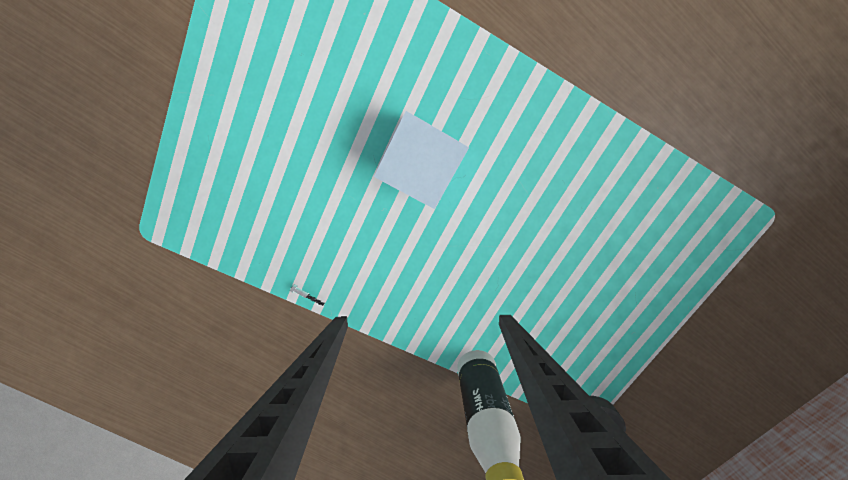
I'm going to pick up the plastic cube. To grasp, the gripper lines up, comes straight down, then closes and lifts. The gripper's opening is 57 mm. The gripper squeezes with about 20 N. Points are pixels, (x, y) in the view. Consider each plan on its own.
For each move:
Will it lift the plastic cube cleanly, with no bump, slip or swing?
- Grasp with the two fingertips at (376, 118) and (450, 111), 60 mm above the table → No.
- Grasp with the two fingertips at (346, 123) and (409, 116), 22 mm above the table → No.
